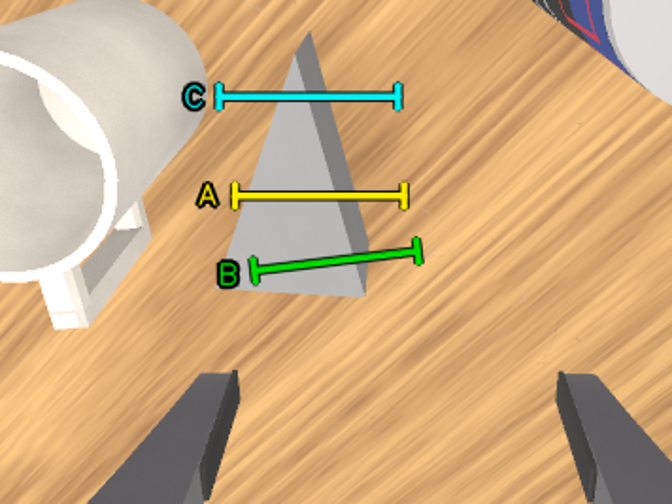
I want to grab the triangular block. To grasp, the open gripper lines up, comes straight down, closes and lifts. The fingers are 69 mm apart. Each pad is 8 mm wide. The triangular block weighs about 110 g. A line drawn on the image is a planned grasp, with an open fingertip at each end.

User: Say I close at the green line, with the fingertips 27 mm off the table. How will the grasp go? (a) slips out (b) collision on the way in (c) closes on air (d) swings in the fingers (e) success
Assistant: b
